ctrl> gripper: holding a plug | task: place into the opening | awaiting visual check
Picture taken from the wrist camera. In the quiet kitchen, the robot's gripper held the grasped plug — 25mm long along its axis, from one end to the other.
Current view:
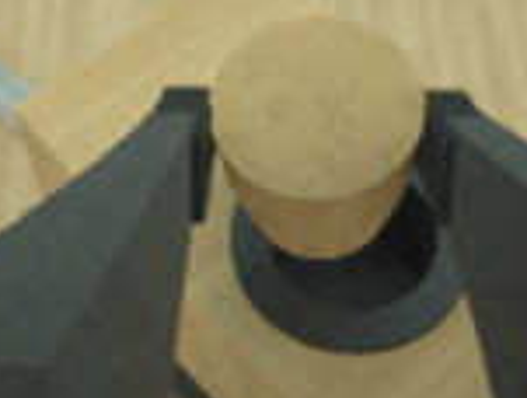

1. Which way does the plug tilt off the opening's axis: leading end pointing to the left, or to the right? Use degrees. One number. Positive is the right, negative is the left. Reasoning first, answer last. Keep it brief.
Leading end at (320, 196)
20 mm back along its center line: (317, 123)
If it were straight, that would be at (327, 116)
The difference has a component of 8.8 px to the left
At about 7.73 px/mm, that's 8.8 / 7.73 = 1.1 mm
Its tail end leans asin(1.1 / 20) = 3° that way, so its leading end points to the right
Answer: 3
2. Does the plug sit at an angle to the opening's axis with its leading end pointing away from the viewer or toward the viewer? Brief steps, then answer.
If it were straight, the plug would be seen about 31° from end-on
It's seen about 28° from end-on
Its tail end leans 31 - 28 = 3° toward the viewer, so its leading end points away from the viewer
Answer: away
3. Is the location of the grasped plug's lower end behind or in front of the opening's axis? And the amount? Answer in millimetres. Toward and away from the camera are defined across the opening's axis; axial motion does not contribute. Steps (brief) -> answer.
Leading end at (320, 196), opening at (353, 233)
Gap along the axis ≈ 11.3 mm
Pushed straight in, it lands at (317, 234)
Its miss has a component of 5.2 px toward the viewer
Scale that way ≈ 5.66 px/mm
Offset = 5.2 / 5.66 = 0.9 mm
Answer: in front, 0.9 mm
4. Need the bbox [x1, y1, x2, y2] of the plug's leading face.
[252, 137, 389, 258]
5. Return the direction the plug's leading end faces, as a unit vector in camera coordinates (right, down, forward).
[0.07, 0.52, 0.85]
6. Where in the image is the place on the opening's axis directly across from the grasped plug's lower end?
(359, 195)
